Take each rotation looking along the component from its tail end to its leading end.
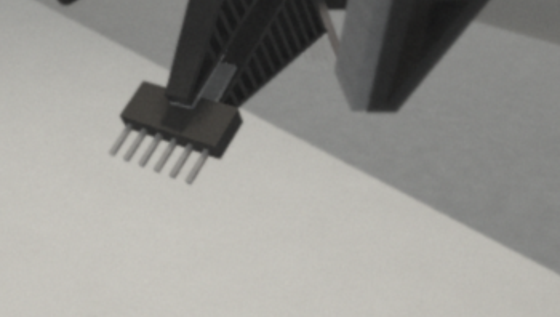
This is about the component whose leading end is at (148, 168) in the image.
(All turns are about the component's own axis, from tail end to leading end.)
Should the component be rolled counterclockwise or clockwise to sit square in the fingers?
Clockwise
